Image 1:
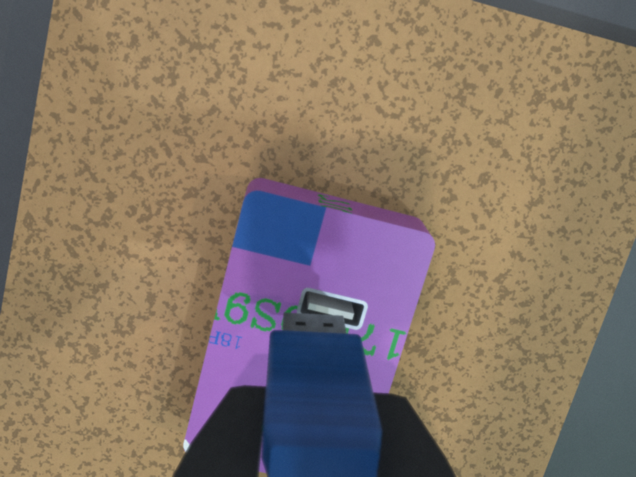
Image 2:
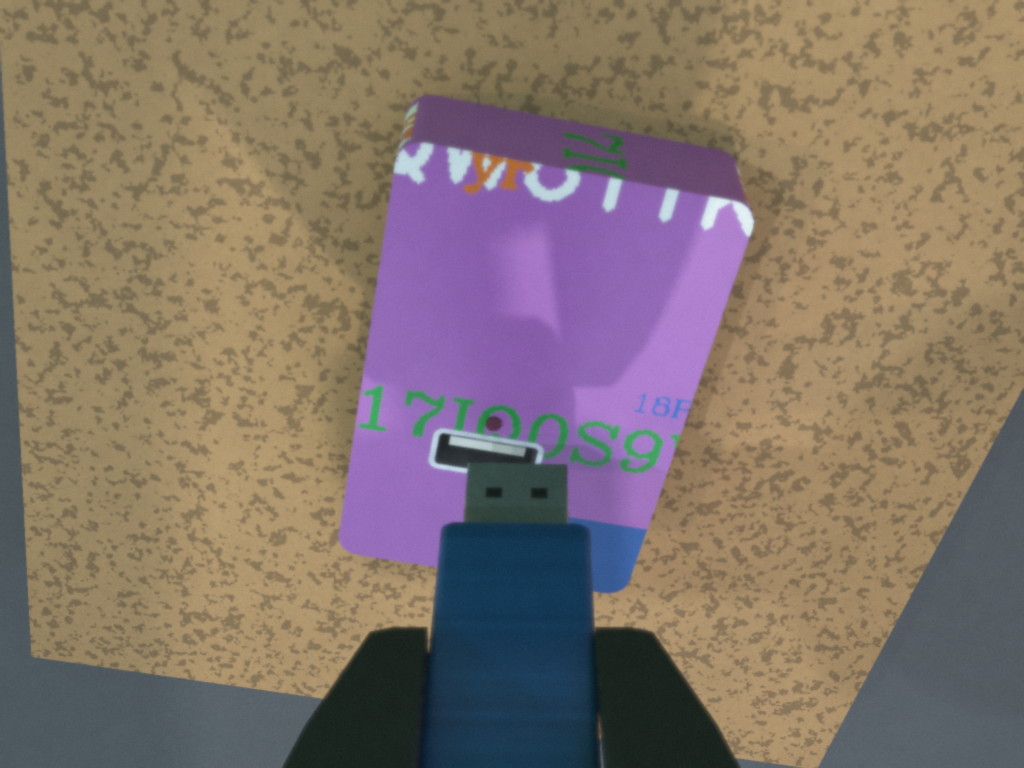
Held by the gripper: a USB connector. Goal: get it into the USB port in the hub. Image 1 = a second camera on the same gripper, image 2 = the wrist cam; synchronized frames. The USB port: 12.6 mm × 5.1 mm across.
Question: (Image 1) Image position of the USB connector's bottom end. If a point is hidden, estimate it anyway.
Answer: (312, 324)

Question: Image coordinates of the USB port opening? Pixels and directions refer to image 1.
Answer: (332, 308)

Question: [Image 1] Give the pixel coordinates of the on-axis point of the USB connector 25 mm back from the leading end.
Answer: (316, 379)

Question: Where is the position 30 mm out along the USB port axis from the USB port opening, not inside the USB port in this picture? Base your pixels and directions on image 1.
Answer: (341, 372)

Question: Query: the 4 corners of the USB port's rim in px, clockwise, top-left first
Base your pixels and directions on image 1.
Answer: (305, 290), (364, 304), (358, 326), (299, 313)

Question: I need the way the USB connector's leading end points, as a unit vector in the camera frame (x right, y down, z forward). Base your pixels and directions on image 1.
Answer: [-0.03, -0.27, 0.96]

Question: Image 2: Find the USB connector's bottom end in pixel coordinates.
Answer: (517, 476)

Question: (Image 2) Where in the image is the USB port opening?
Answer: (485, 455)

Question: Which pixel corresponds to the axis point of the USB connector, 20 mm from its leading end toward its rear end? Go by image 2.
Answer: (514, 595)

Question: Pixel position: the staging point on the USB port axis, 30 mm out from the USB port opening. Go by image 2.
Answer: (475, 633)

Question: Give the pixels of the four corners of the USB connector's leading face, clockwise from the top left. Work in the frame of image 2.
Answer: (467, 461), (567, 462), (566, 491), (468, 489)

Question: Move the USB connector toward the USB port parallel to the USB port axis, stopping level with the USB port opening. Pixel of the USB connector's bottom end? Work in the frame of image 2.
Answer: (518, 447)

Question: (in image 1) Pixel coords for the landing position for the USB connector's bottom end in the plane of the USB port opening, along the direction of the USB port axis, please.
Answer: (312, 313)

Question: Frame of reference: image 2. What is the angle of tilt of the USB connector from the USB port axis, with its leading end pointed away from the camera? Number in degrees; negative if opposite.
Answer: 0

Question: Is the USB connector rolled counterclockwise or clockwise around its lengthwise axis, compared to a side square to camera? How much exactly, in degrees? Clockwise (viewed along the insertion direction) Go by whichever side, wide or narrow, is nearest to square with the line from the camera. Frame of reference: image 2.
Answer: 1° counterclockwise

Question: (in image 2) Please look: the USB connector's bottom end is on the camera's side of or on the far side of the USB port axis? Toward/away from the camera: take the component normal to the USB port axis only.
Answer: camera's side

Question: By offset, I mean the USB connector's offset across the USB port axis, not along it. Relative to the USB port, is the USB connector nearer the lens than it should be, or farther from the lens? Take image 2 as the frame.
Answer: Nearer

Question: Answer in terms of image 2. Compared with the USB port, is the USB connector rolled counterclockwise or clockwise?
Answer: counterclockwise

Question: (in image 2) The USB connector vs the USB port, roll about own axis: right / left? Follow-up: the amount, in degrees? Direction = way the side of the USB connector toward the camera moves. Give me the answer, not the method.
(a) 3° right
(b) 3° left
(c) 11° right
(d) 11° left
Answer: d

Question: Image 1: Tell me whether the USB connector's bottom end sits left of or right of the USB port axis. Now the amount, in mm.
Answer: 4 mm left
